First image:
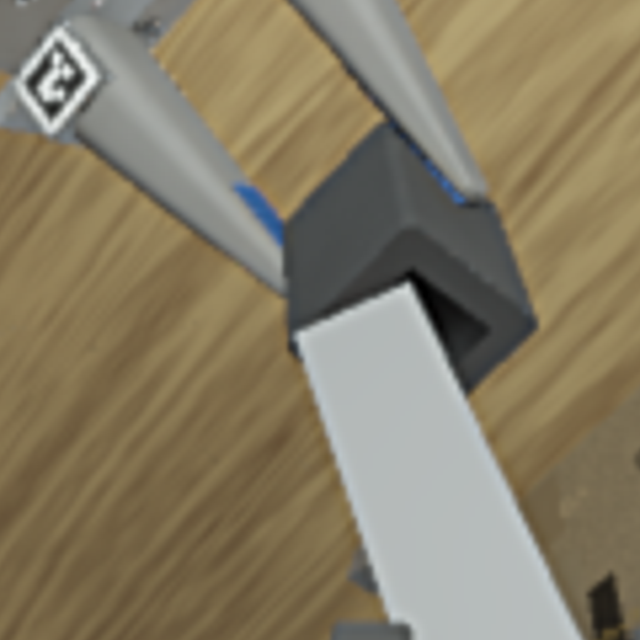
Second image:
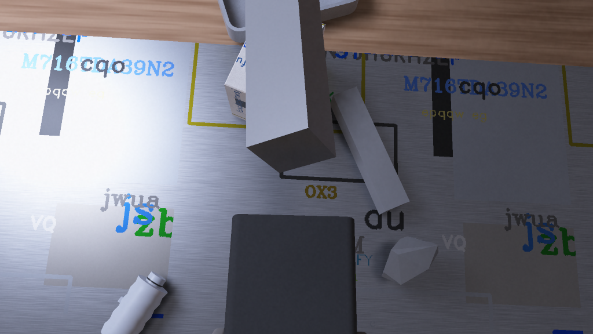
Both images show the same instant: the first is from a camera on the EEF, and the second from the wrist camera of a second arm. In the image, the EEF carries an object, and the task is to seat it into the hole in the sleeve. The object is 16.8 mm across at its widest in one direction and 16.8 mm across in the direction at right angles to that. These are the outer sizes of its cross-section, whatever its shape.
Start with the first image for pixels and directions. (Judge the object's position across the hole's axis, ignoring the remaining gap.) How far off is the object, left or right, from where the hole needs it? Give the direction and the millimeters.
6 mm left

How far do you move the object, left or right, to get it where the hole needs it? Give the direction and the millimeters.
6 mm right

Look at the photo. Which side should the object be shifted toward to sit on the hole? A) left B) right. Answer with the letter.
B

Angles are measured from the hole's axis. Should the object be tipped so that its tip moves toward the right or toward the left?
Its tip should move toward the right.

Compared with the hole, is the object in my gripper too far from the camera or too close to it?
It's too close to the camera.

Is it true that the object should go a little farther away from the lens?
Yes

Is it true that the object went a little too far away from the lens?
No

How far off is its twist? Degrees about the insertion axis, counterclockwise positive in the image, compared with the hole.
-27

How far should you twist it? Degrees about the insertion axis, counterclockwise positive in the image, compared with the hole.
+27

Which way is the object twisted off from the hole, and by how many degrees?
Clockwise, 27°

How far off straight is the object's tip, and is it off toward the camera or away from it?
2°, toward the camera

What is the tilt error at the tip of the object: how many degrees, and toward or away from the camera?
2° toward the camera
